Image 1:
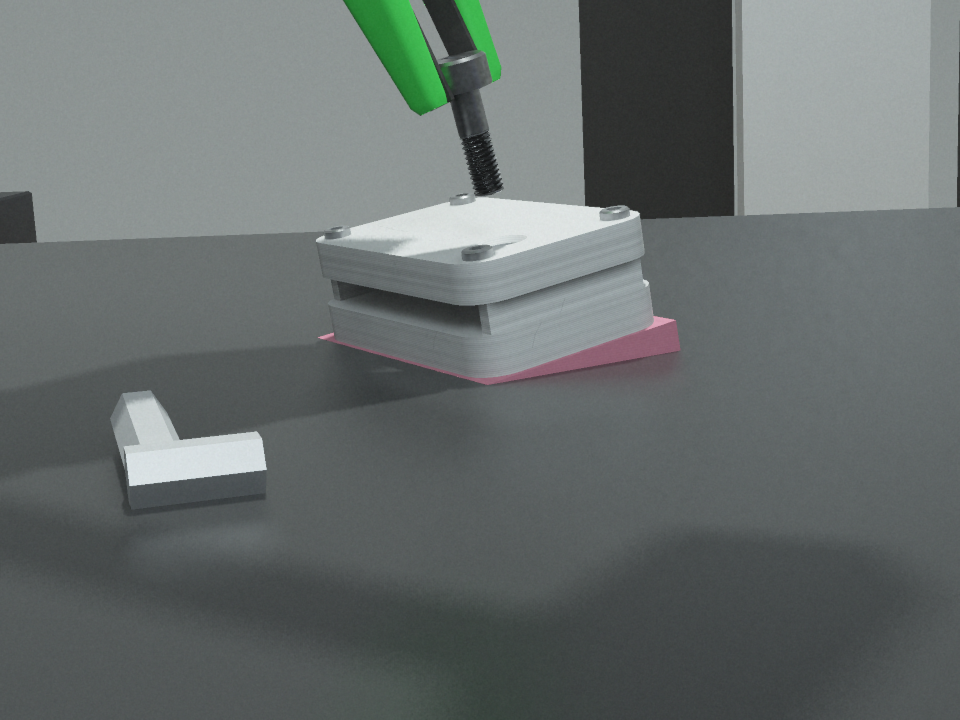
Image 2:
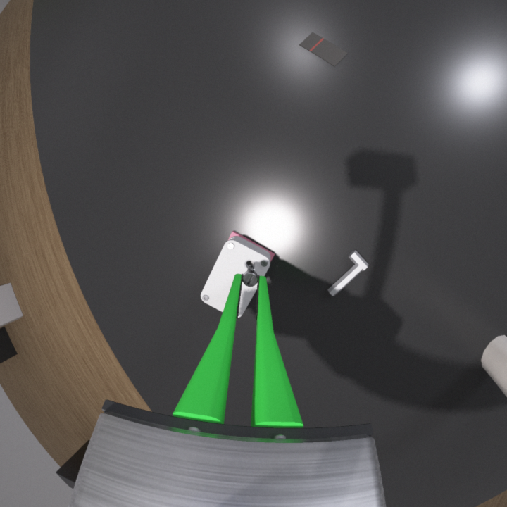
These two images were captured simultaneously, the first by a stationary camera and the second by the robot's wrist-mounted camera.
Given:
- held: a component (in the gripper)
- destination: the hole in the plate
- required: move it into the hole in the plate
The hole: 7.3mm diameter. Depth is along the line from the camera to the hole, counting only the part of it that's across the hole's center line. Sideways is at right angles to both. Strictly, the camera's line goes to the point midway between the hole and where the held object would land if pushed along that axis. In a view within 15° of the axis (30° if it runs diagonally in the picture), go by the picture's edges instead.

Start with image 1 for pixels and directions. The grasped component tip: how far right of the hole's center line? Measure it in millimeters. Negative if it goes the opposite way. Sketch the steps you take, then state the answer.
Tip at [489, 192], hole at [501, 240]
Gap along the axis ≈ 10.0 mm
Pushed straight in, it lands at [498, 244]
Its miss has a component of 4.2 px left
Scale that way ≈ 5.23 px/mm
Offset = 4.2 / 5.23 = 0.8 mm
So: -0.8

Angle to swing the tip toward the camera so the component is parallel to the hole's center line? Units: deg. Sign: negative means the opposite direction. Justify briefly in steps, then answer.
If it were straight, the component would be seen about 81° from end-on
It's seen about 79° from end-on
Its rear end leans 81 - 79 = 2° toward the camera, so its tip points away from the camera
So: 2

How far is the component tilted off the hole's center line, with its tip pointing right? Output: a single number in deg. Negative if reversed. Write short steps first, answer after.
Tip at [489, 192]
20 mm back along its center line: [462, 89]
If it were straight, that would be at [472, 86]
The difference has a component of 9.9 px left
At about 5.41 px/mm, that's 9.9 / 5.41 = 1.8 mm
Its rear end leans asin(1.8 / 20) = 5° that way, so its tip points right
So: 5

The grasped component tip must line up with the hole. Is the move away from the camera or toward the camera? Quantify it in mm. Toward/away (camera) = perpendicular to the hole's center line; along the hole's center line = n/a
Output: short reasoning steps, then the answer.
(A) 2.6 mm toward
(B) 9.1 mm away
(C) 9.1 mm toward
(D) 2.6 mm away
Image 1: tip at [489, 192], hole at [501, 240]
Image 2: tip at [251, 267], hole at [249, 264]
Let g be the gap along the axis, d the offset away from image 1's camera, and s the offset to the right in image 1
s ≈ -0.8 mm
In image 1 it looks 9.4 mm out along the axis: 0.98 g + 0.19 d = 9.4
In image 2 it looks 1.6 mm out along the axis: 0.31 g + 0.76 d - 0.58 s = 1.6
Solving: g = 10.1 mm, d = -2.6 mm
So: D

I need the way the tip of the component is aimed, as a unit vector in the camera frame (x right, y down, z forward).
[0.25, 0.92, 0.30]

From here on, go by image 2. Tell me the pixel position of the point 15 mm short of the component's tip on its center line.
[250, 274]

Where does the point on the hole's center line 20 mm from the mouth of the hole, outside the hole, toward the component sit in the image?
[246, 272]

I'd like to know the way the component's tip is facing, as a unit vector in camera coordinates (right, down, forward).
[0.02, -0.30, 0.95]

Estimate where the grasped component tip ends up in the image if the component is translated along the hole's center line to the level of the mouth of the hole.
[252, 264]
